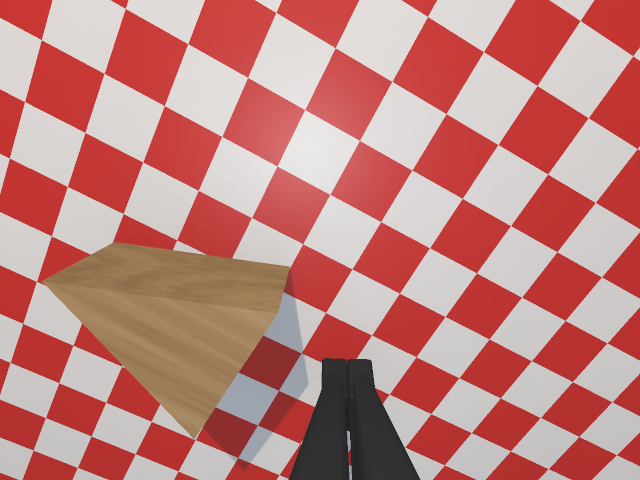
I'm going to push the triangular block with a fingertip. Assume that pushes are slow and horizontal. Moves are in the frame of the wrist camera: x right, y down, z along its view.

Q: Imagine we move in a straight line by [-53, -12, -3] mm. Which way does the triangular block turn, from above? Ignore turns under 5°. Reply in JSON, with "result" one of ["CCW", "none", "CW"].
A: {"result": "CW"}
